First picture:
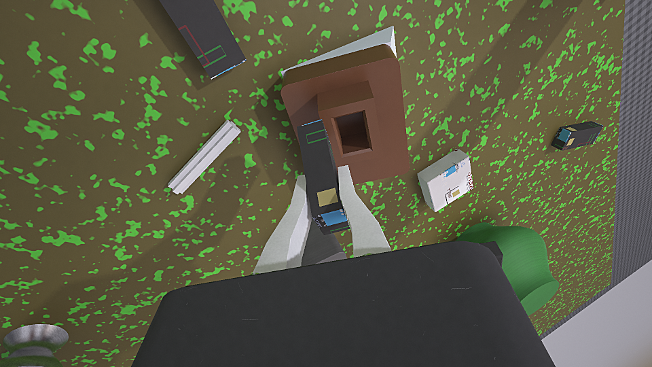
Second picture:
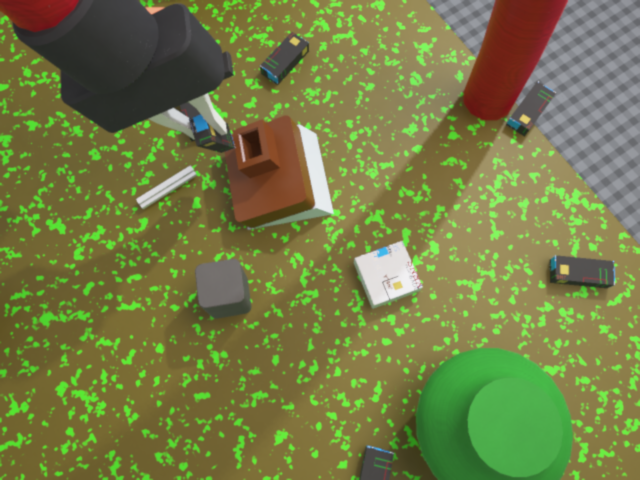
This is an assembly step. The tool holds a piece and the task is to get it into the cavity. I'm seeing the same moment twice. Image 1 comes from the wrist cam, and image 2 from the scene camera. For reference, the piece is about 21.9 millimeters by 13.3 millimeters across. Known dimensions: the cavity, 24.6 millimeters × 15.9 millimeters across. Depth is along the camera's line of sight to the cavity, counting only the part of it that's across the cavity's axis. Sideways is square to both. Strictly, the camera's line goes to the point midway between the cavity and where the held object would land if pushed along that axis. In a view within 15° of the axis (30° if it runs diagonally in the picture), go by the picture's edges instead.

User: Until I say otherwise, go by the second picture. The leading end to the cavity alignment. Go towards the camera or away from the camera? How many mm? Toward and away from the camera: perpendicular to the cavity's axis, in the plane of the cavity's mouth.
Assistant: Towards, 19.2 mm

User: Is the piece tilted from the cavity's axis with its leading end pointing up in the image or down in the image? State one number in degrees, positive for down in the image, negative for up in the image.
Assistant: -7

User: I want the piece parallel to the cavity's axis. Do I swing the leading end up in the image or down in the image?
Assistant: Down

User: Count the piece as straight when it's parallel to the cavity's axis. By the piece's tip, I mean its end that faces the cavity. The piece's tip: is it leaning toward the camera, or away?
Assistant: away
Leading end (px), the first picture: [314, 135]
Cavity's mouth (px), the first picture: [352, 135]
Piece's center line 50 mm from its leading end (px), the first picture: [331, 220]
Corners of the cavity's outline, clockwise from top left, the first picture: [333, 119], [362, 112], [370, 149], [343, 155]
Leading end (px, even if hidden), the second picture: [224, 138]
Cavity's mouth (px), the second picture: [250, 144]
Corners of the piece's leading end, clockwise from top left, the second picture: [214, 128], [227, 124], [234, 147], [221, 152]
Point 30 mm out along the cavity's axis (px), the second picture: [233, 129]
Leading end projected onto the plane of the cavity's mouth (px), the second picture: [229, 141]
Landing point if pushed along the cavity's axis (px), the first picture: [314, 128]
